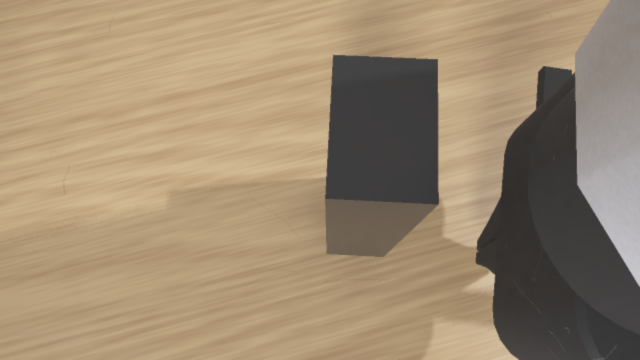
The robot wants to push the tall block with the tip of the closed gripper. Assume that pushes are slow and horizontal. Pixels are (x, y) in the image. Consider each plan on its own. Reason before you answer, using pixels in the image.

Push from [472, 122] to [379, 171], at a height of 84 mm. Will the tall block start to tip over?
Center of mass: [365, 185]
The push is 84 mm up, and the edge of the base is 16 mm past the center of mass.
Tipping takes table friction over about 0.2, and most tables have more.
Answer: Yes.

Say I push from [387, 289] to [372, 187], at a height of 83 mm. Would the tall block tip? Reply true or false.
Center of mass: [365, 185]
The push is 83 mm up, and the edge of the base is 20 mm past the center of mass.
Tipping takes table friction over about 0.2, and most tables have more.
Answer: true
